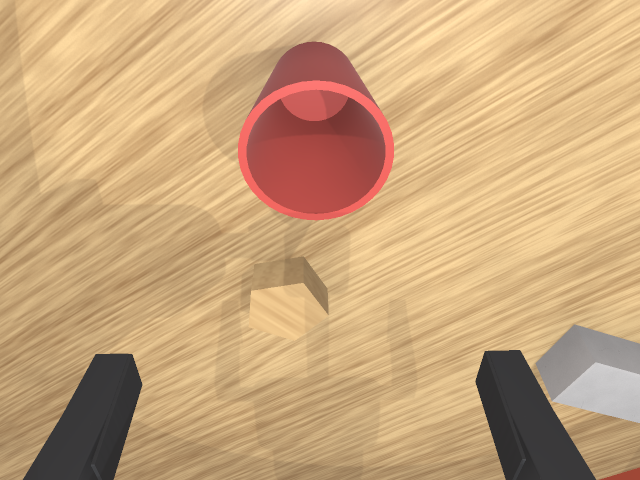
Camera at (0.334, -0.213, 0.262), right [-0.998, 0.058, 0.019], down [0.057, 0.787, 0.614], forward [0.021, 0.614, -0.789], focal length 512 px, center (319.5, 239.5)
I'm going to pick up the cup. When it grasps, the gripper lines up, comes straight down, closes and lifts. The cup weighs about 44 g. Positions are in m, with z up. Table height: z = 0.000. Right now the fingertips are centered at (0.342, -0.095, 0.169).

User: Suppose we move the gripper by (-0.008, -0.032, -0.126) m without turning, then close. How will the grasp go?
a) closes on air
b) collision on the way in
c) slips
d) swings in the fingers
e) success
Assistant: e

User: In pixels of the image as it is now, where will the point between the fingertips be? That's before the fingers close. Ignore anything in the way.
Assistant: (322, 88)

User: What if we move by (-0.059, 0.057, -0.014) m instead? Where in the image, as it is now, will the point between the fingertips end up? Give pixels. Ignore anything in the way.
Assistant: (480, 427)

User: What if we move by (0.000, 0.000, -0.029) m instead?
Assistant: (309, 296)

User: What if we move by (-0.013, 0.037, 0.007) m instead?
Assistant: (358, 458)

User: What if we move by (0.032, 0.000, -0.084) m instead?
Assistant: (233, 207)
